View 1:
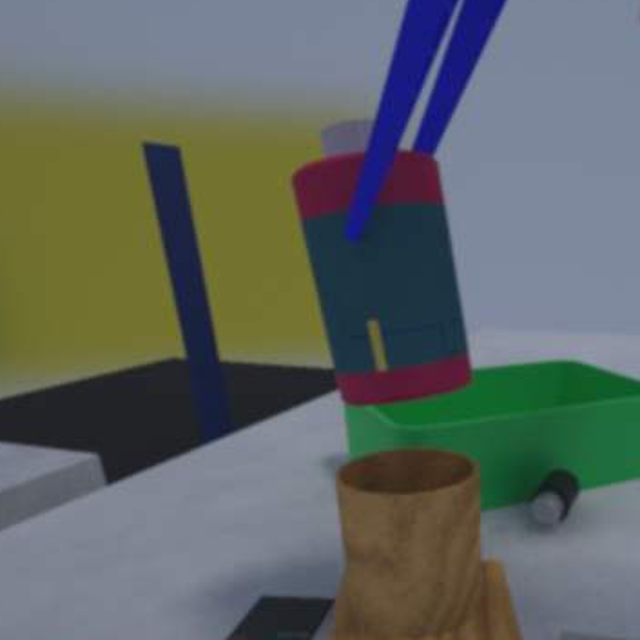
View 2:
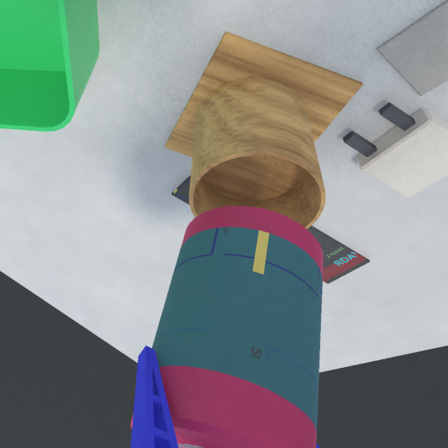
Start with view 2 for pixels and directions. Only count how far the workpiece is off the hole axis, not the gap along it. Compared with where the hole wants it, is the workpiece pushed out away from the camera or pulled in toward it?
Pulled in
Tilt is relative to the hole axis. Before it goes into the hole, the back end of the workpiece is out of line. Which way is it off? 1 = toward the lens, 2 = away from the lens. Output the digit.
2
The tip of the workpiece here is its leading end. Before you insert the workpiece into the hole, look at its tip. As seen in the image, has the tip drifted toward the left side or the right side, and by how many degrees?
The right side, 9 degrees
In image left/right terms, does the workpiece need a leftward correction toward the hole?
No
